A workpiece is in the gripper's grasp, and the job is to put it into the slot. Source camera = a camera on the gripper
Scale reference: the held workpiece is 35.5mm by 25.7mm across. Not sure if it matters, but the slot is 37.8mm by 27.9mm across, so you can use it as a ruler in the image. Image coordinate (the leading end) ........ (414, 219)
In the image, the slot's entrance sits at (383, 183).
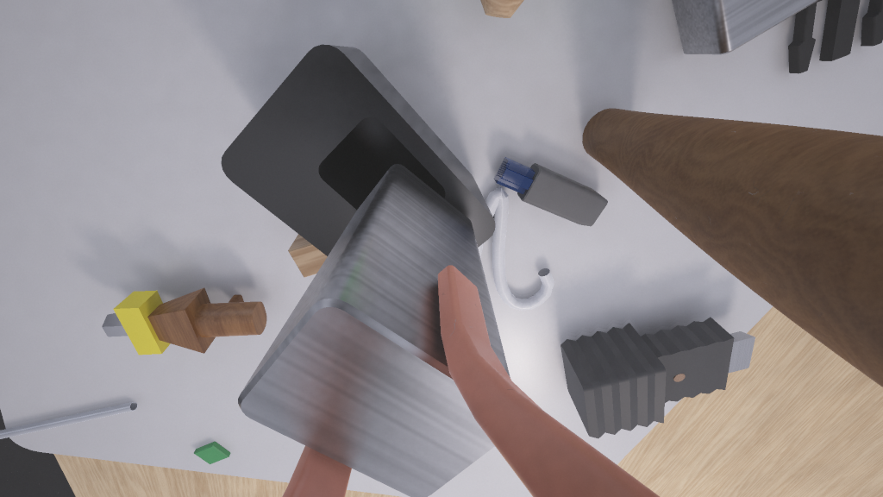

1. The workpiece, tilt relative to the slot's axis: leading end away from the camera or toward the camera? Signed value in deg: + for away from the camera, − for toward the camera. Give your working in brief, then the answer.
Leading end at (414, 219)
50 mm back along its center line: (401, 295)
If it were straight, that would be at (415, 307)
The difference has a component of 10.7 px toward the camera
At about 3.5 px/mm, that's 10.7 / 3.5 = 3.1 mm
Its tail end leans asin(3.1 / 50) = 4° that way, so its leading end points away from the camera
=> 4

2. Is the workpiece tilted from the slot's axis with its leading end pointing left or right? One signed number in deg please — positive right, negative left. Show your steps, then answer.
Leading end at (414, 219)
50 mm back along its center line: (401, 295)
If it were straight, that would be at (415, 307)
The difference has a component of 15.0 px left
At about 4.34 px/mm, that's 15.0 / 4.34 = 3.5 mm
Its tail end leans asin(3.5 / 50) = 4° that way, so its leading end points right
=> 4

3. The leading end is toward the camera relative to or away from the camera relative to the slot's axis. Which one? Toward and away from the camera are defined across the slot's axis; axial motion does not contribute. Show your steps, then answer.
Leading end at (414, 219), slot at (383, 183)
Gap along the axis ≈ 2.2 mm
Pushed straight in, it lands at (414, 217)
Its miss has a component of 30.5 px away from the camera
Scale that way ≈ 2.67 px/mm
Offset = 30.5 / 2.67 = 11.4 mm
=> away

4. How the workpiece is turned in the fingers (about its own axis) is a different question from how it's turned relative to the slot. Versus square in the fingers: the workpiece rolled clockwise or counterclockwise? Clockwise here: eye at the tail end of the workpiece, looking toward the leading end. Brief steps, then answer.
Across its leading end, its midline runs from (375, 189) to (450, 247)
Square in the fingers, that would run from (378, 185) to (447, 250)
So it's rolled about 6° counterclockwise
=> counterclockwise

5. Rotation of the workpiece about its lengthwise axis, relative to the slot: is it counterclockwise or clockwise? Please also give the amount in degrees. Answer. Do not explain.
counterclockwise, 8 degrees
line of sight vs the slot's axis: 19 degrees
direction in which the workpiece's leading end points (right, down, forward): [-0.01, -0.42, 0.91]
